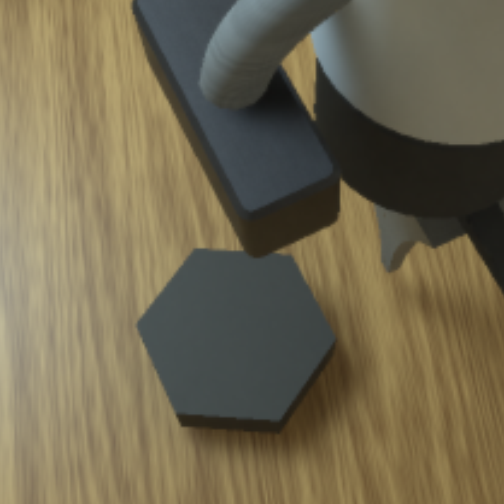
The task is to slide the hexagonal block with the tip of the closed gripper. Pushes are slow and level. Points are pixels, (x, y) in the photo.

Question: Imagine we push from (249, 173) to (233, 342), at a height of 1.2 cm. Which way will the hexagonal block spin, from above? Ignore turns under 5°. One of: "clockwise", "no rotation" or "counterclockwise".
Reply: no rotation

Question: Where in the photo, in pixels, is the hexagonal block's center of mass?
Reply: (236, 339)

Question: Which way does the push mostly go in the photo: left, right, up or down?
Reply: down
